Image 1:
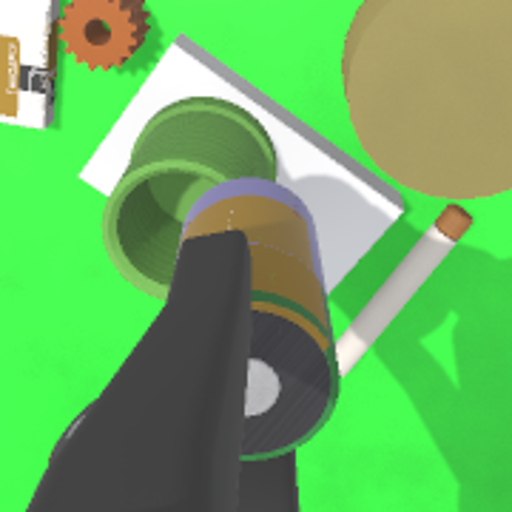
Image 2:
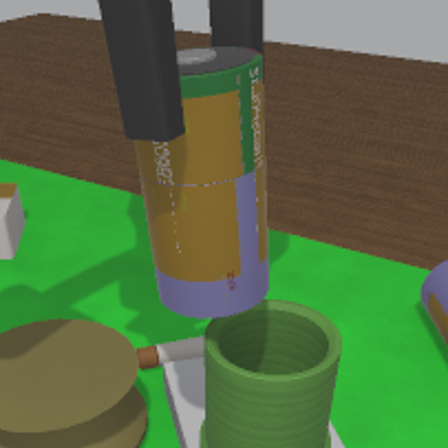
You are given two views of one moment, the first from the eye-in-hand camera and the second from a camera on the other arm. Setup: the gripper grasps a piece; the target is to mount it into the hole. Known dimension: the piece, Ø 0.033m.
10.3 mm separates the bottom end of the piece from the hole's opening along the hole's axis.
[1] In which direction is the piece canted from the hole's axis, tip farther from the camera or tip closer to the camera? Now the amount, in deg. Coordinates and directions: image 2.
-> closer, 1.5°
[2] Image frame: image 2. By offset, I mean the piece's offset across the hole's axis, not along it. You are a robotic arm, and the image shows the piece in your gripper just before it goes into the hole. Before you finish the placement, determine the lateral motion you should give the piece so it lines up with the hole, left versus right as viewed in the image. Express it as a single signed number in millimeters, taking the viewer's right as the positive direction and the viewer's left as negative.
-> +18.0 mm
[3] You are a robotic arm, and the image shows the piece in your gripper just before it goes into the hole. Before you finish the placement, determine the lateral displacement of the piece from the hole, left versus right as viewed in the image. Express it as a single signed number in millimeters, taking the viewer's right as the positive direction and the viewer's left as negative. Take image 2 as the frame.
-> -18.0 mm
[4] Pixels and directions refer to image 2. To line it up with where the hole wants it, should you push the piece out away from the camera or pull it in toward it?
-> Pull in
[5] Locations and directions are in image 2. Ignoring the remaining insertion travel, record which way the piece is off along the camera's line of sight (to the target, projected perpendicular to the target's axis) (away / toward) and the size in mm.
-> Away, 8.0 mm
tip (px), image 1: (249, 240)
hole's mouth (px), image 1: (178, 235)
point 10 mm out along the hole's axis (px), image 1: (172, 252)
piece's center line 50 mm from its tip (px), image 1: (247, 351)
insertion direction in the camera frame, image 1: [0.08, -0.37, 0.93]
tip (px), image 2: (214, 289)
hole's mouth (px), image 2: (272, 335)
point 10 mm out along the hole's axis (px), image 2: (275, 306)
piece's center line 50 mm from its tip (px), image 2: (196, 110)
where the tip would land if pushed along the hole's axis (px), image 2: (214, 318)
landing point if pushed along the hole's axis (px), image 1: (253, 222)
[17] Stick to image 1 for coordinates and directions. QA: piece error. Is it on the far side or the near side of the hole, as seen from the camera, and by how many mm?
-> Near side, 9.5 mm
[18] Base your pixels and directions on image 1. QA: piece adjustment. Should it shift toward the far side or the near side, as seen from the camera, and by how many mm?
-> Far side, 9.5 mm
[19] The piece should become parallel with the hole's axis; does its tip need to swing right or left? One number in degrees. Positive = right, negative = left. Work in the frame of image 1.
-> +4.2
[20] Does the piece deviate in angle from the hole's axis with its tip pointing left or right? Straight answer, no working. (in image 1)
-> left
